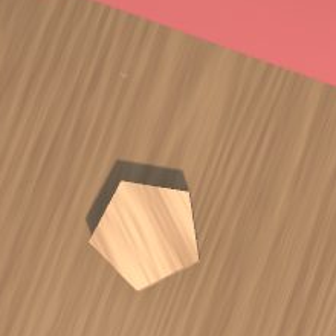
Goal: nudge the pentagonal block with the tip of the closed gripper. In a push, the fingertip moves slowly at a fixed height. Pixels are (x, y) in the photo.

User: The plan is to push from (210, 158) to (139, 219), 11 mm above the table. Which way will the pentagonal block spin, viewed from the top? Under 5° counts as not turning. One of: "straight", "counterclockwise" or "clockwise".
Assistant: counterclockwise
